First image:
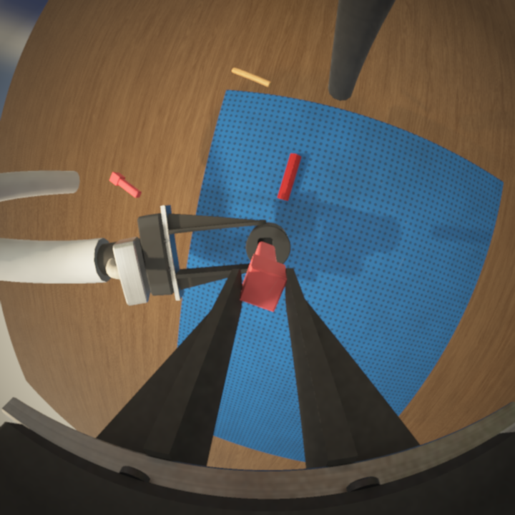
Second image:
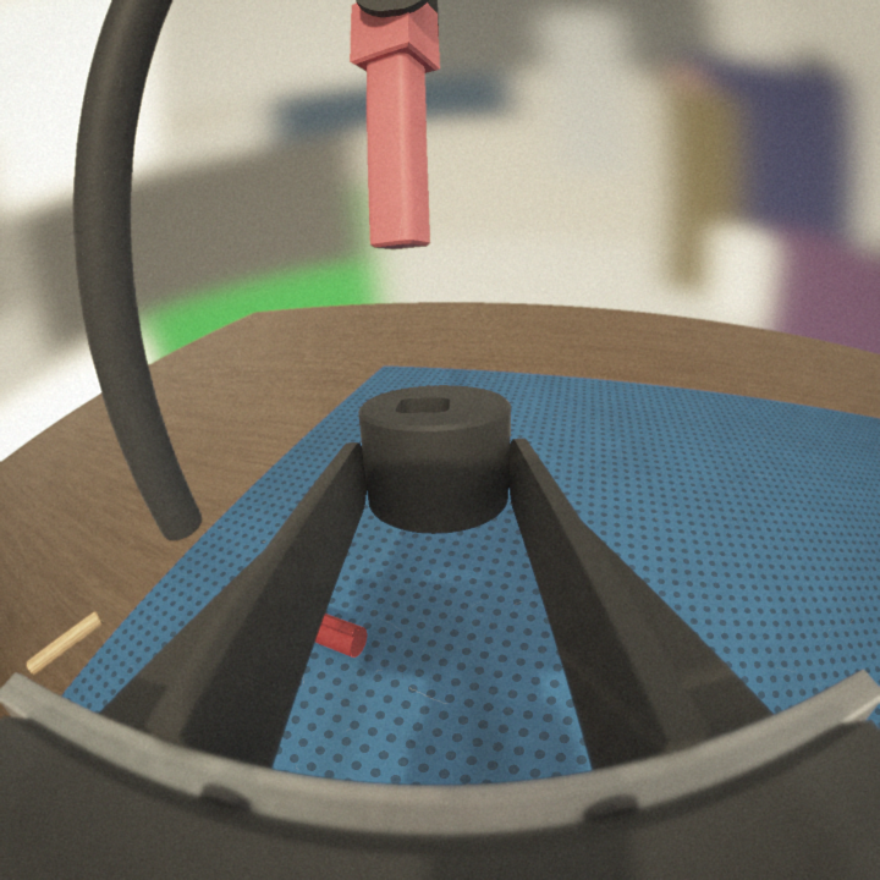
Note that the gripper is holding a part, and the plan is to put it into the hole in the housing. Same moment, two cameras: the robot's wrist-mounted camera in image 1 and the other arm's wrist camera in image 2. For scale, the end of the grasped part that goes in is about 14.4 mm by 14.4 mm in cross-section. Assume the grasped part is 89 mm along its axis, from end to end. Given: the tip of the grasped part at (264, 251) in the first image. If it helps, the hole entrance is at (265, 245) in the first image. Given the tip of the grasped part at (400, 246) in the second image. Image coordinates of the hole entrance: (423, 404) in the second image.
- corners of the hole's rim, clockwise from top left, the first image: (257, 237), (273, 237), (273, 252), (257, 252)
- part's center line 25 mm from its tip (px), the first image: (264, 258)
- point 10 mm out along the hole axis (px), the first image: (265, 247)
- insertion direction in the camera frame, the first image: [0.04, -0.25, 0.97]
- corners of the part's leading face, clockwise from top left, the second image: (371, 247), (408, 243), (429, 246), (393, 249)
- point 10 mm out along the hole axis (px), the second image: (422, 373)
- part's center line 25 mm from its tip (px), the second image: (398, 167)
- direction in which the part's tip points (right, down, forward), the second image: [0.03, 0.93, 0.36]
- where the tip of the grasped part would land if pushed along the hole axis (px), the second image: (408, 405)
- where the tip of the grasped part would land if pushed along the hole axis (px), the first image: (265, 240)
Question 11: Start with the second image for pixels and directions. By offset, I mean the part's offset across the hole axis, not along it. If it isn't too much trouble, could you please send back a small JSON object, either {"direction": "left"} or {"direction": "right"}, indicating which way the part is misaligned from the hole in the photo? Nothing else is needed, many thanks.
{"direction": "left"}
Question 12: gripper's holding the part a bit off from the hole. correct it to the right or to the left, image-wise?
to the right
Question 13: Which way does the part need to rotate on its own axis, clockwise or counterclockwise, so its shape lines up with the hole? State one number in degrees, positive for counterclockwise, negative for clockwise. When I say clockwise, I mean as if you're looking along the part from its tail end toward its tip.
22
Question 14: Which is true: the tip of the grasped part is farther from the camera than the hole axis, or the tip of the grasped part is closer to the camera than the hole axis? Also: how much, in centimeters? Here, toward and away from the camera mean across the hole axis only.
0.08 cm farther
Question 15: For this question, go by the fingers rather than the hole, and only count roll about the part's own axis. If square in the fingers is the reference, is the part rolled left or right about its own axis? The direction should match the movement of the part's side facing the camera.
left
